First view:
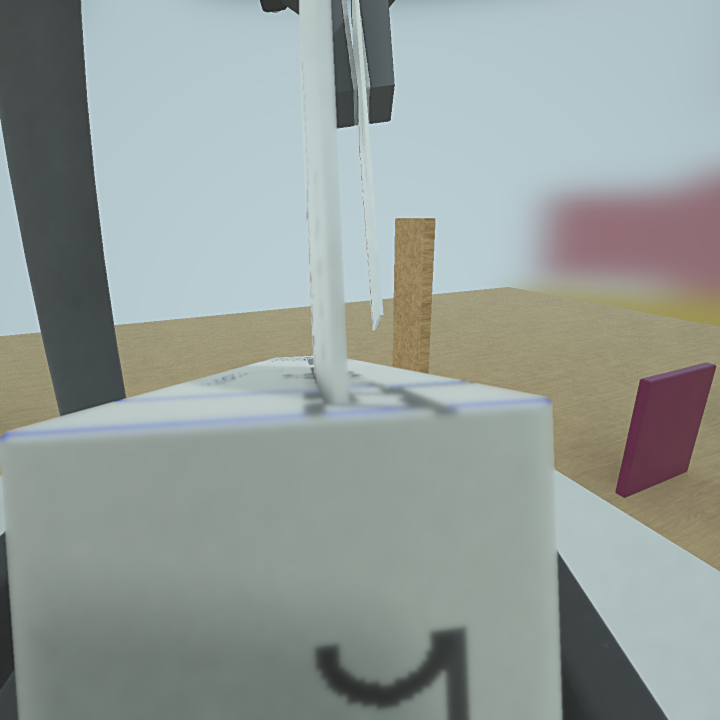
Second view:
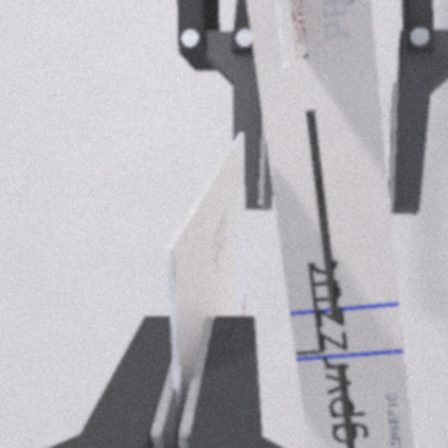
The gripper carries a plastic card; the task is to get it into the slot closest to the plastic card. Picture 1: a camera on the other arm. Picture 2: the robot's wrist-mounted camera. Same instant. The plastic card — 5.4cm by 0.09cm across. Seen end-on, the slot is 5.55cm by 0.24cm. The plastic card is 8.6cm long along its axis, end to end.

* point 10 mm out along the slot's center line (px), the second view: [321, 230]
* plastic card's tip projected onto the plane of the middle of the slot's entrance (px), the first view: [378, 358]

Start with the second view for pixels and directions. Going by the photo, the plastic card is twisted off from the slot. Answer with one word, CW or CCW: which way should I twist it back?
CCW

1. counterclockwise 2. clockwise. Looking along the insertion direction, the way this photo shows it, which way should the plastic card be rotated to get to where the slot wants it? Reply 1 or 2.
1
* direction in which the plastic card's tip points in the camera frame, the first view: [0.08, 1.00, 0.01]

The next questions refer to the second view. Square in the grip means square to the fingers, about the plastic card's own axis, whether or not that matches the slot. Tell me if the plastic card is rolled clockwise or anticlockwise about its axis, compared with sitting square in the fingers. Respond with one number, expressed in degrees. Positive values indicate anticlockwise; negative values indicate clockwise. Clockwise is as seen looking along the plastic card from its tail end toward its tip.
0.0

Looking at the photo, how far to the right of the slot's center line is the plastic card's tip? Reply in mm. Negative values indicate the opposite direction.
-17.4

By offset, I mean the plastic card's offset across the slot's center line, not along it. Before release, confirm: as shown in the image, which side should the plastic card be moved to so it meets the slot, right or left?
Right
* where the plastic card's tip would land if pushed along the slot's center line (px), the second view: [248, 230]
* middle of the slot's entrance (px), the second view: [323, 219]

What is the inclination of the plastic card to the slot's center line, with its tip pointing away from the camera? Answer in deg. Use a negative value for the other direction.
-0.6
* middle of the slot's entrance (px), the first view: [311, 361]
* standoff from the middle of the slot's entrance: 9.8 mm
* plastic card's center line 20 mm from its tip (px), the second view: [234, 269]
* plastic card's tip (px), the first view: [376, 324]
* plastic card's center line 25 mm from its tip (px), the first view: [370, 239]

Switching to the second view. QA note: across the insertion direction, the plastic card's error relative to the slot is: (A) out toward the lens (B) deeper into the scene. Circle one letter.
B

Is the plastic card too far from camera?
Yes
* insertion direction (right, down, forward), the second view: [0.12, -0.29, 0.95]
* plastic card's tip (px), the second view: [243, 241]
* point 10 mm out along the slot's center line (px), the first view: [310, 326]
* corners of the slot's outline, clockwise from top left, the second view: [305, 110], [314, 109], [340, 320], [331, 320]

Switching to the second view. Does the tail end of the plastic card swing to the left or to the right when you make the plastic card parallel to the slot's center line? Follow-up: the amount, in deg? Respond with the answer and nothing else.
2.2° left

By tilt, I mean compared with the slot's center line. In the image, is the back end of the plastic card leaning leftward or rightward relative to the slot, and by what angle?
Rightward, 2.2°
